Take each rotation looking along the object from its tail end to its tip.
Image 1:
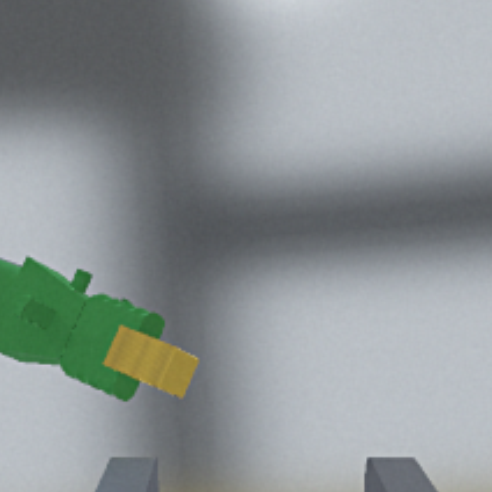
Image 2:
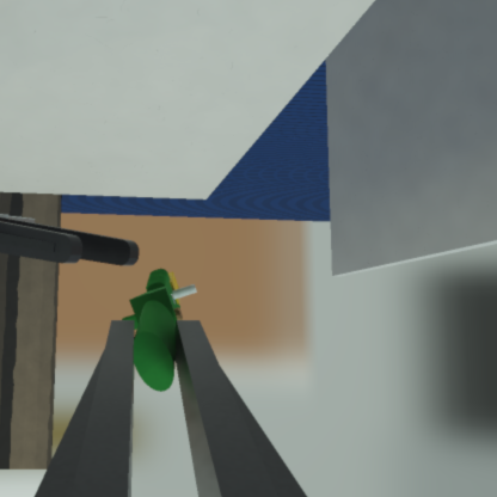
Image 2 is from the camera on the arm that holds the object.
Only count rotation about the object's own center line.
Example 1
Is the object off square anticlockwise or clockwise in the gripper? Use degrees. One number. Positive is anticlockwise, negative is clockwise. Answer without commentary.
+20
